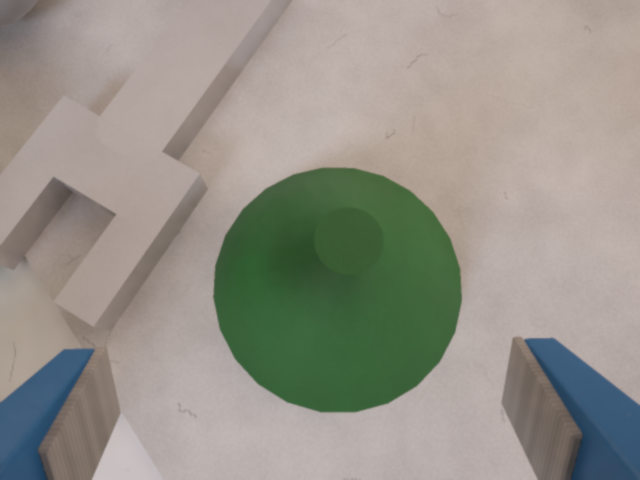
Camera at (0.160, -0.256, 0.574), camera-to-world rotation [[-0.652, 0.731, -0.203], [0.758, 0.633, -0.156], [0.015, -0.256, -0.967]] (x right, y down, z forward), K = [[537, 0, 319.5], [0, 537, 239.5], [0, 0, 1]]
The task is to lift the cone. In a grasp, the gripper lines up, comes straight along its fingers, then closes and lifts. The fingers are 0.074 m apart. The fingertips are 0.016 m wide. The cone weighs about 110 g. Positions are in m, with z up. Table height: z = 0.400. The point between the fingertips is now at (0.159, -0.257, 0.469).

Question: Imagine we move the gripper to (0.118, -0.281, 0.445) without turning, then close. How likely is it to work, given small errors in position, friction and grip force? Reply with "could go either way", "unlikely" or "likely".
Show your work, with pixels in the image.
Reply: Open fingertips: (199, 192) and (488, 187)
Their height above the table: 0.045 m
Way in: clear.
The fingers overlap it by 0.019 m from their tips.
They meet a corner or a slope.
That's too steep for friction to hold.
Answer: unlikely
